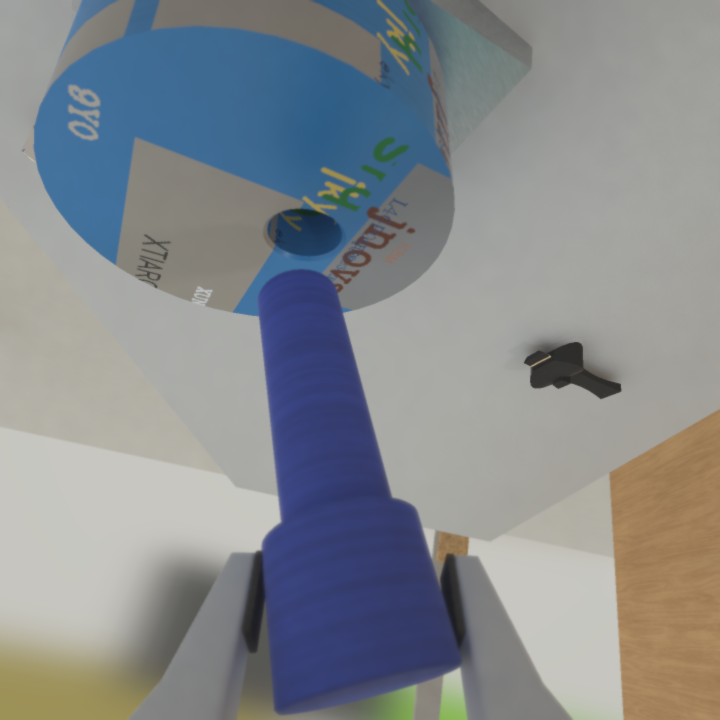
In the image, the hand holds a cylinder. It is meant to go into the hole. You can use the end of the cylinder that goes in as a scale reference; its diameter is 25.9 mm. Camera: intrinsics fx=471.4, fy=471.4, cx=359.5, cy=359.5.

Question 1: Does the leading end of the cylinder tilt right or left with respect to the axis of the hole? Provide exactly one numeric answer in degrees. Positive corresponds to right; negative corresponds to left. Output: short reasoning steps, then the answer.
Leading end at [298, 300]
50 mm back along its center line: [323, 433]
If it were straight, that would be at [286, 455]
The difference has a component of 32.9 px right
At about 3.74 px/mm, that's 32.9 / 3.74 = 8.8 mm
Its tail end leans asin(8.8 / 50) = 10° that way, so its leading end points left
So: -10
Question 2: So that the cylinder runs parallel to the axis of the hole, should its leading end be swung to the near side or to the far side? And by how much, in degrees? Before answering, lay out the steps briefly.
If it were straight, the cylinder would be seen about 60° from end-on
It's seen about 43° from end-on
Its tail end leans 60 - 43 = 17° to the near side, so its leading end points to the far side
So: 17 degrees to the near side
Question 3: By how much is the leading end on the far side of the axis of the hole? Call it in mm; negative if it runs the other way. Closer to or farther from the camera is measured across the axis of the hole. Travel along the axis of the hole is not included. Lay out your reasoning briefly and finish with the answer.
Leading end at [298, 300], hole at [304, 237]
Gap along the axis ≈ 30.2 mm
Pushed straight in, it lands at [303, 225]
Its miss has a component of 11.5 px to the near side
Scale that way ≈ 1.81 px/mm
Offset = 11.5 / 1.81 = 6.4 mm
So: -6.4
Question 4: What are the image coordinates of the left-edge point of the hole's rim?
[266, 232]
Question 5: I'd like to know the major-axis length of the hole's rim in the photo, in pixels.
75
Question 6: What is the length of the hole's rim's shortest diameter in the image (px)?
47
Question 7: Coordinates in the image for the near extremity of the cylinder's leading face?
[298, 269]
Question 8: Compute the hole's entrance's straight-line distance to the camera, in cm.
17.7 cm
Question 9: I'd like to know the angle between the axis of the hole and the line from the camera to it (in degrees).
52
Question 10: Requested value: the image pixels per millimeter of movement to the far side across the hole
1.7
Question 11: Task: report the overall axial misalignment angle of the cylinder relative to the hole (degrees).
20
